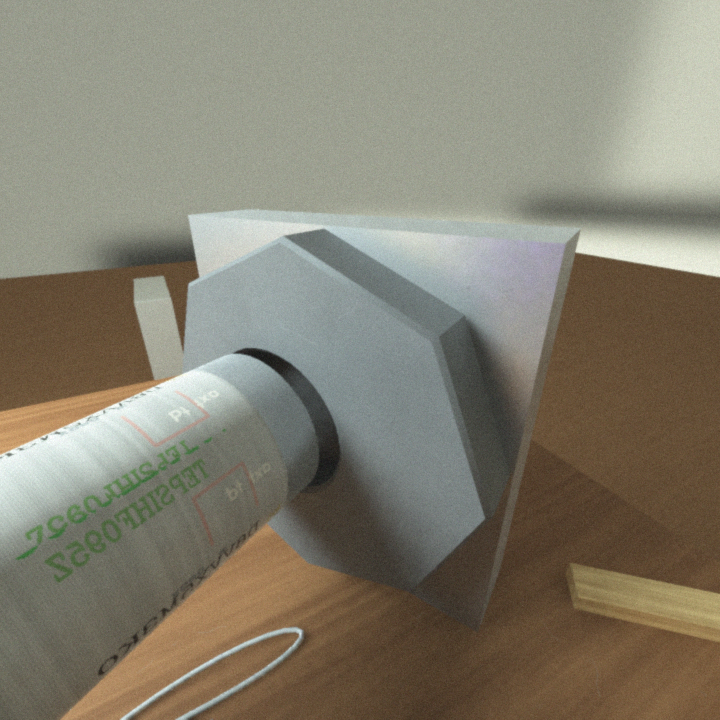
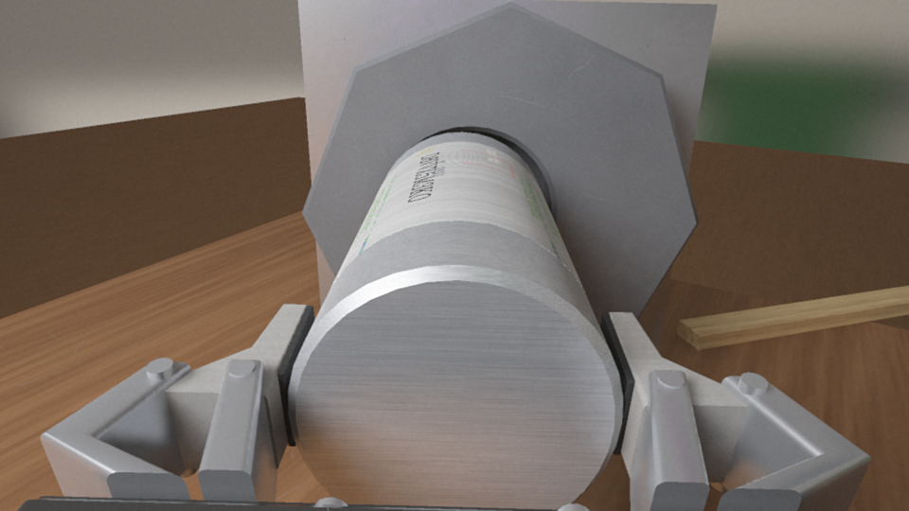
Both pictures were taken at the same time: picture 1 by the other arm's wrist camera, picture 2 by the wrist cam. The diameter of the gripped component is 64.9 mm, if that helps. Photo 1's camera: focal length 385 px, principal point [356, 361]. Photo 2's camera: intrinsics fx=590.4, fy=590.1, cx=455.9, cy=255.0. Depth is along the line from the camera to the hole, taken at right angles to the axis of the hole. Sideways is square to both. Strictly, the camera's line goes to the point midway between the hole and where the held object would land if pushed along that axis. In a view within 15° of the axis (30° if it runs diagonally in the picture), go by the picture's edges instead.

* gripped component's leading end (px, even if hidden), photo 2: [460, 213]
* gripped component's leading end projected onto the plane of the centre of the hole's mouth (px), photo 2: [460, 210]

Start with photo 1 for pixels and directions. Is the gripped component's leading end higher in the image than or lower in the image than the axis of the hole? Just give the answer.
higher

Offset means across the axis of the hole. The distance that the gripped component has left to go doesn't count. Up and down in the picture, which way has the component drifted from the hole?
Up
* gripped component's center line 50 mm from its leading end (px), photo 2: [459, 262]
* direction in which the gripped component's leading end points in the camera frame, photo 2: [0.01, -0.38, 0.93]
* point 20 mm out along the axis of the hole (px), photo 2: [469, 231]
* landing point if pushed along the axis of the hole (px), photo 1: [267, 418]
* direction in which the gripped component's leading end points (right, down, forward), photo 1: [0.55, -0.37, 0.75]
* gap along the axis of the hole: 3.4 mm
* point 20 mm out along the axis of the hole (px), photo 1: [238, 449]

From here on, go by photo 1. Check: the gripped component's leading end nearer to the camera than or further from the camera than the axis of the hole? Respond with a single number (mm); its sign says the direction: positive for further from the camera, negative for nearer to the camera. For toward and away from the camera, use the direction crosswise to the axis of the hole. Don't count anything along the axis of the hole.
1.7

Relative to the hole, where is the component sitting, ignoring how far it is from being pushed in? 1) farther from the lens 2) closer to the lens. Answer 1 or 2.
1
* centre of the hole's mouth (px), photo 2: [469, 214]
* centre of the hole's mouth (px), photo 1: [274, 424]
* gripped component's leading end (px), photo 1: [262, 422]

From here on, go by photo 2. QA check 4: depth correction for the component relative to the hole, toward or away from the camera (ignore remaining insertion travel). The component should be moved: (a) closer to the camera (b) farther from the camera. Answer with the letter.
b

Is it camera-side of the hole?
Yes.
